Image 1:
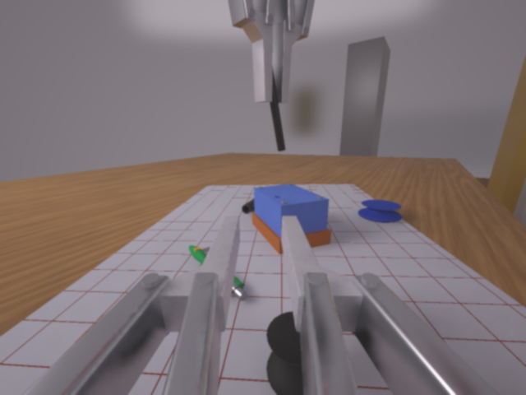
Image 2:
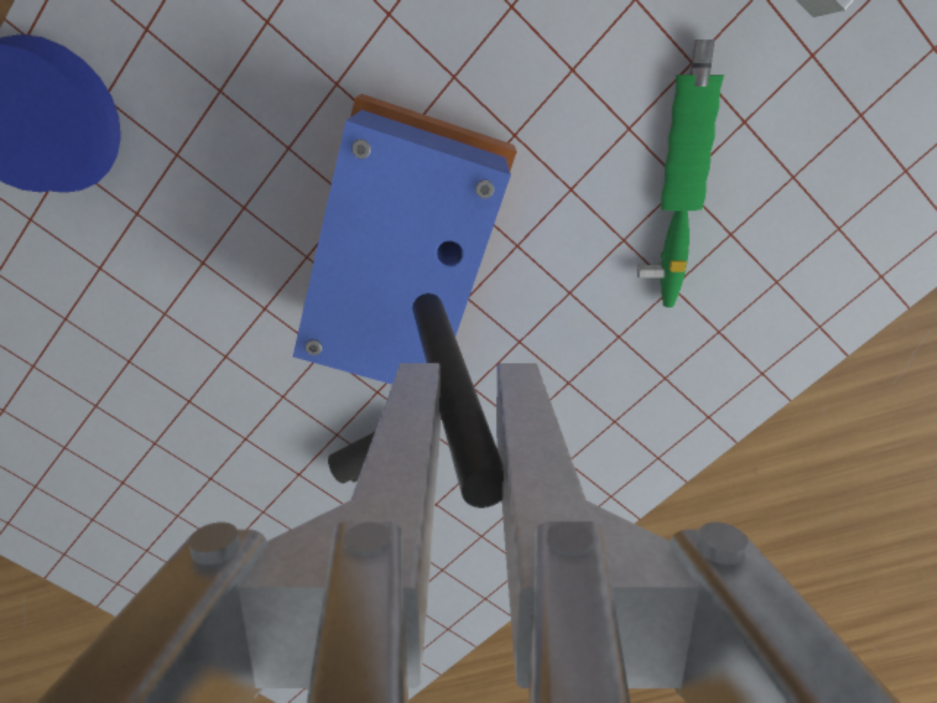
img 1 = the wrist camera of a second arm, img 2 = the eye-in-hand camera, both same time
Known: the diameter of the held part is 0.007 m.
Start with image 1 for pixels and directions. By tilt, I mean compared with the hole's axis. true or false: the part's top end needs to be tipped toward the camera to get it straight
false

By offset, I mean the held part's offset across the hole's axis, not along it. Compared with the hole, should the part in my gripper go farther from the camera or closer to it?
It should go closer to the camera.

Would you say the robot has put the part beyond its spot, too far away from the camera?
Yes

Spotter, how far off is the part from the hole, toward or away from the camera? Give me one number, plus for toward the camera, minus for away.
-2.5 mm

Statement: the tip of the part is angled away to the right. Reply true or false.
true

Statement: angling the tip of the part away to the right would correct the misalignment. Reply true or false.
false

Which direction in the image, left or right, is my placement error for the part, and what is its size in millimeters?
Right, 2.8 mm

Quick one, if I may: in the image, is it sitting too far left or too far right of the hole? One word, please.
right
